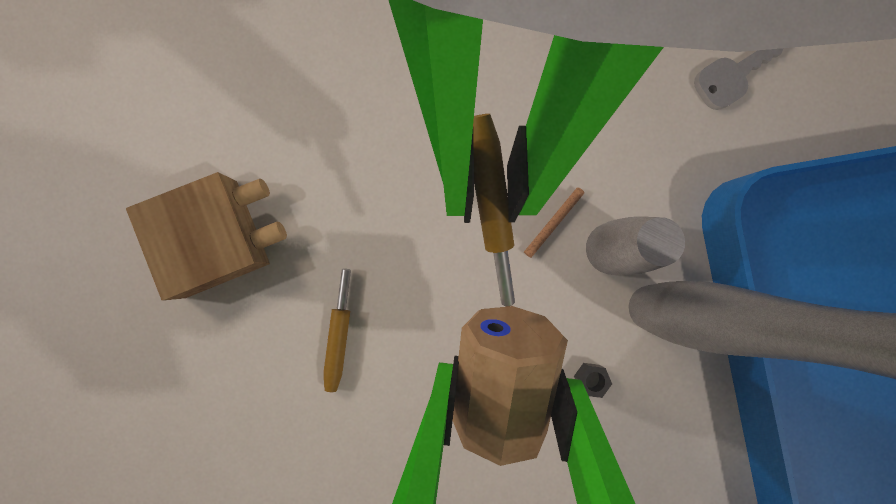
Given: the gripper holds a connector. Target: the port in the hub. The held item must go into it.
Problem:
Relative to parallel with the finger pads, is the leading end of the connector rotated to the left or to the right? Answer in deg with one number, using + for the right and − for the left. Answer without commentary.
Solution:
10
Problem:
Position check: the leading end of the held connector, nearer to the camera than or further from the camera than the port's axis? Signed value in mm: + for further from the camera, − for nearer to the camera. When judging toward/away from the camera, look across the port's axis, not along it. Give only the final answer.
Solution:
1.6
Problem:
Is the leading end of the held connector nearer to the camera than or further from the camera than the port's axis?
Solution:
Further
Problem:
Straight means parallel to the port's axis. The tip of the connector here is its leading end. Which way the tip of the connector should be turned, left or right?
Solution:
It should be turned to the left.
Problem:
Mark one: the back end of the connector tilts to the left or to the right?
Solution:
left
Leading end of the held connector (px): (508, 304)
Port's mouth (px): (495, 327)
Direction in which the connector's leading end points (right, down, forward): [0.19, 0.91, 0.38]
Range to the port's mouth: 12.6 cm
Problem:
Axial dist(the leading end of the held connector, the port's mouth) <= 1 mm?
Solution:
No
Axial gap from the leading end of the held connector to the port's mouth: 7.4 mm
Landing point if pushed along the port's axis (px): (505, 326)
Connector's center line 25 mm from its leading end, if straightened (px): (521, 221)
